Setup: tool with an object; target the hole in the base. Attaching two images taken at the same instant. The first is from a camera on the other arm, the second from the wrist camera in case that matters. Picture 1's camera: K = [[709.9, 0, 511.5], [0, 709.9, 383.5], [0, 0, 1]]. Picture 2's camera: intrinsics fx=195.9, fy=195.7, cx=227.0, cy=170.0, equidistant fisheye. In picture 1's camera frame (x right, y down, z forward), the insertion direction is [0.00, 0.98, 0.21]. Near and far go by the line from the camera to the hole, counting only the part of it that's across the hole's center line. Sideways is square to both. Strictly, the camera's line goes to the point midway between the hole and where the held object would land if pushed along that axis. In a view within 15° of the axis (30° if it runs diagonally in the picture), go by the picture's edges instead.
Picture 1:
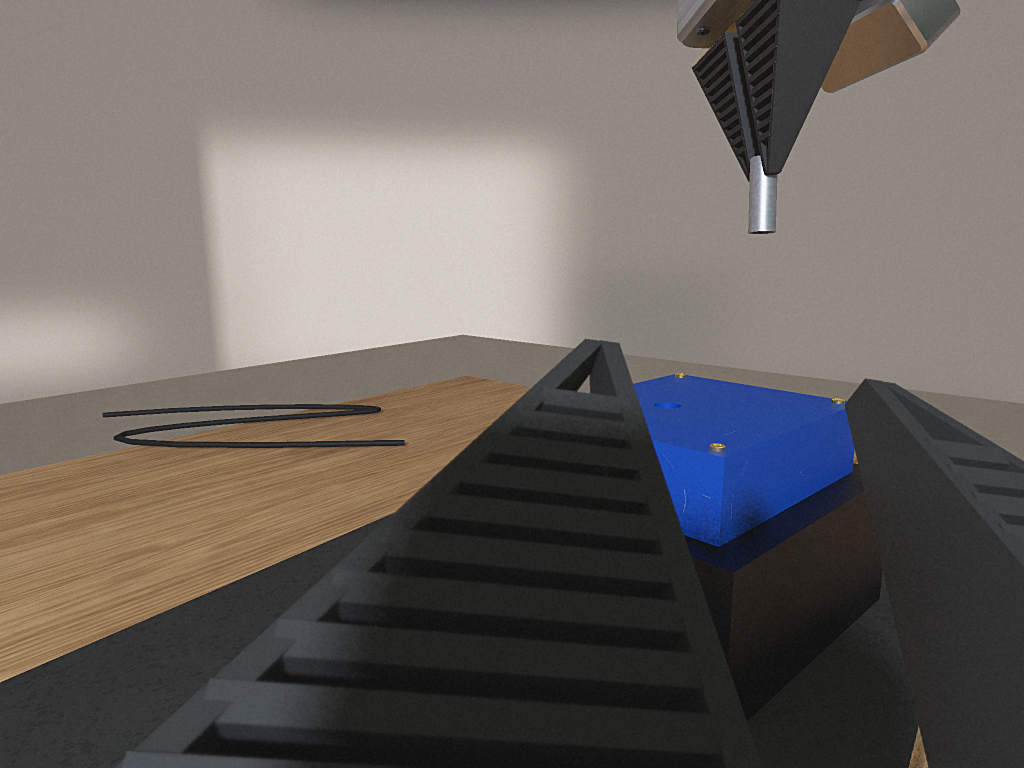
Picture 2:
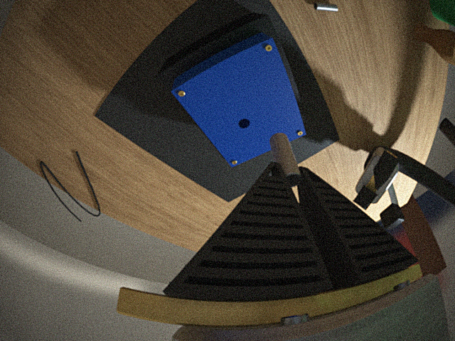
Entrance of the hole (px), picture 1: x=667, y=405
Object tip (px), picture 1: x=761, y=232
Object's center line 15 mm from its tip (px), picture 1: x=763, y=189
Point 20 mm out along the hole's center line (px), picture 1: x=669, y=351
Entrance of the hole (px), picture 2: x=244, y=123
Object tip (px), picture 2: x=278, y=140
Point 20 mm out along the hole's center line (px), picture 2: x=249, y=138
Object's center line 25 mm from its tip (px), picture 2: x=290, y=179
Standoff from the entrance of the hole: 61.7 mm
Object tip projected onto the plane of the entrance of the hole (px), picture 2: x=251, y=87
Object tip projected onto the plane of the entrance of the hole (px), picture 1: x=749, y=402
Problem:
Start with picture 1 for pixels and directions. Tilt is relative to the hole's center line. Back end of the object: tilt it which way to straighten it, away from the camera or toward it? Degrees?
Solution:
Toward the camera, 7°
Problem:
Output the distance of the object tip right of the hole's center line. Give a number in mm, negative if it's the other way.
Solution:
29.2
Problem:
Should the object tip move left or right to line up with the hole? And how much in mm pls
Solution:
Left, 29.2 mm
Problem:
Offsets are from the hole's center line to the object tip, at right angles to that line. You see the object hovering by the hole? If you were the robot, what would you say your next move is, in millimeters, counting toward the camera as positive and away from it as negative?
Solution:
+13.4 mm
